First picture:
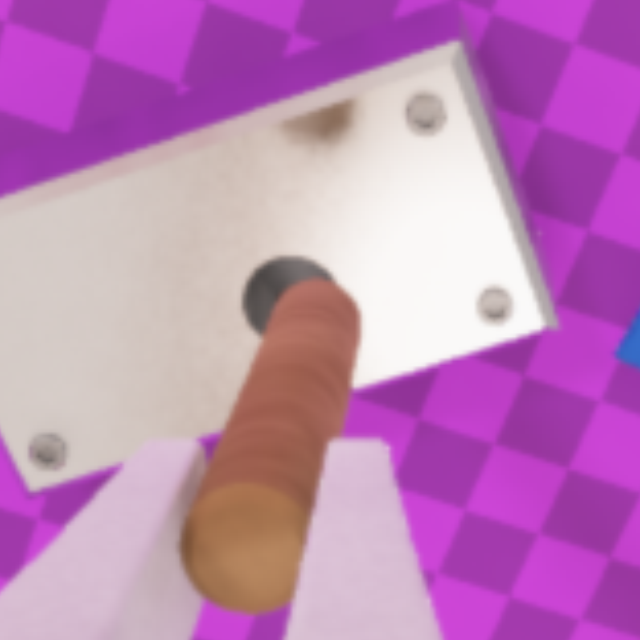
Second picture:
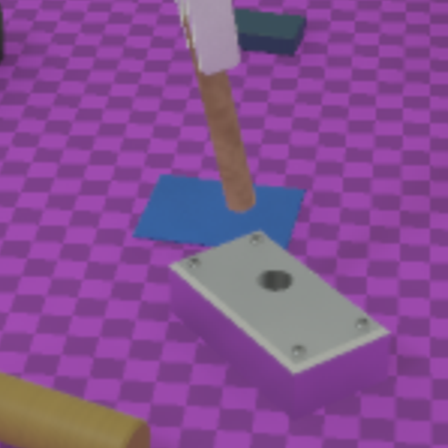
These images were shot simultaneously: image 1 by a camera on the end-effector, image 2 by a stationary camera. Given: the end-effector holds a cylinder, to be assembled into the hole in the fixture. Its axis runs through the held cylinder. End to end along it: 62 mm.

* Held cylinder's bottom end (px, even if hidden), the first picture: (318,322)
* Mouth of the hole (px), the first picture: (292,302)
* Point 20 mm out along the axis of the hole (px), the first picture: (280,387)
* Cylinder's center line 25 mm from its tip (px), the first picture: (296,393)
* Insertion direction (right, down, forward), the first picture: [-0.02, -0.47, 0.88]
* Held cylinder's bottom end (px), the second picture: (242,204)
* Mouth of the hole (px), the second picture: (275,280)
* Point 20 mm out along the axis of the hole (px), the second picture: (276,221)
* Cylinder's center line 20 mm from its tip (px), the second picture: (228,147)
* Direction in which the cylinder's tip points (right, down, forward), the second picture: [0.21, 0.79, 0.58]
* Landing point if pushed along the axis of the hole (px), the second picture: (241,277)
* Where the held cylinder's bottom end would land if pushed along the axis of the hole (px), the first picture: (329,222)
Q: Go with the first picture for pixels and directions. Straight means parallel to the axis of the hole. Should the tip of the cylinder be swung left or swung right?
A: It should be swung left.
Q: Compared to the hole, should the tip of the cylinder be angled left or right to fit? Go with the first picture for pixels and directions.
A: Left.
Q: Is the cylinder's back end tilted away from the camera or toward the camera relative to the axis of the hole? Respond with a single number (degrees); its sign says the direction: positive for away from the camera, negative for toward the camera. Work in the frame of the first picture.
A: -11
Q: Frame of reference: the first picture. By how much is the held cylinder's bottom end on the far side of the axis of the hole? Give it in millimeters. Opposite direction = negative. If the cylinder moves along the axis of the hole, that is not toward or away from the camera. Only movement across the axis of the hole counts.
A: -9.2
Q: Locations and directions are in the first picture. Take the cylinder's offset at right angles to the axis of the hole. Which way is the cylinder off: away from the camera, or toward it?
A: toward
